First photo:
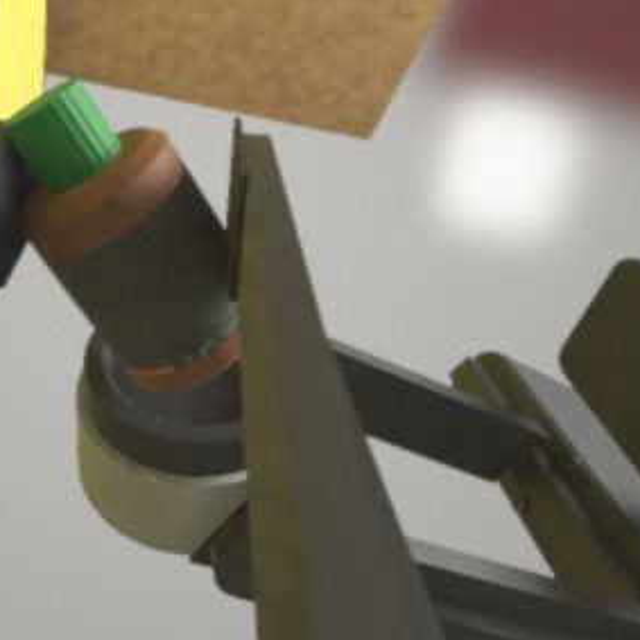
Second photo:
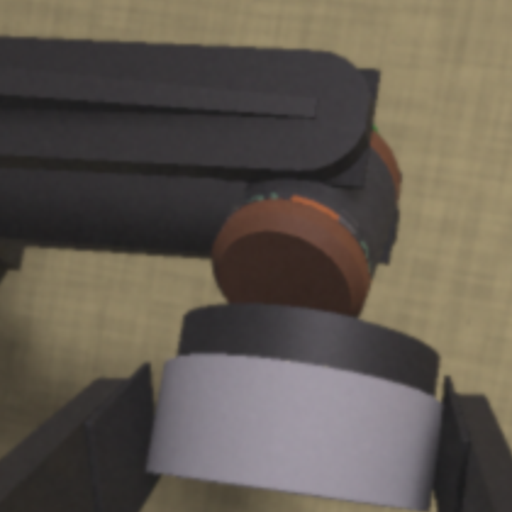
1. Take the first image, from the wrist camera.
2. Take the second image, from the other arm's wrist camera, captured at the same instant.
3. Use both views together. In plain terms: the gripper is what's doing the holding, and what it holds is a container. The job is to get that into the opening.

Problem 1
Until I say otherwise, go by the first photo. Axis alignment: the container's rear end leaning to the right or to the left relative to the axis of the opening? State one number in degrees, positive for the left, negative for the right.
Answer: 33
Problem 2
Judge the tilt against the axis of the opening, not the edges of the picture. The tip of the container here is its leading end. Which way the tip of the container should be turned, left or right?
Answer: It should be turned to the left.
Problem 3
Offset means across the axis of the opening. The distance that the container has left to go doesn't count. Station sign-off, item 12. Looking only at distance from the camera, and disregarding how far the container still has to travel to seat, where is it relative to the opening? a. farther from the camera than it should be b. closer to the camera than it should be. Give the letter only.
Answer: b
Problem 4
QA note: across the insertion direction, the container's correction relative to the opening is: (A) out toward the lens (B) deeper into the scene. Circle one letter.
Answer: B
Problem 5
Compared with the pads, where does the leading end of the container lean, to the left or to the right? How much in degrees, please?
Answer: Right, 33°
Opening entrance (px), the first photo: (197, 354)
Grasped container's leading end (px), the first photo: (202, 338)
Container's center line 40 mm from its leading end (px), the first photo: (69, 145)
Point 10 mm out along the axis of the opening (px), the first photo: (200, 309)
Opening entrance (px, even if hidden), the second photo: (313, 344)
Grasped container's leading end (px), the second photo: (284, 290)
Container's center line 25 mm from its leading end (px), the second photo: (322, 204)
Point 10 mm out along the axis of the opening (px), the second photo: (322, 284)
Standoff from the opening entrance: 8 mm
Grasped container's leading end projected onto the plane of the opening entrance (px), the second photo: (276, 340)
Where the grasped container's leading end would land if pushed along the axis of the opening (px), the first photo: (199, 377)
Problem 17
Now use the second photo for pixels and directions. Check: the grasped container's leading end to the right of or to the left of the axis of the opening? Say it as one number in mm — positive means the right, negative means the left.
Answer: -6
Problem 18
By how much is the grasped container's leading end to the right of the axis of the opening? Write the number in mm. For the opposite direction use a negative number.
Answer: -6
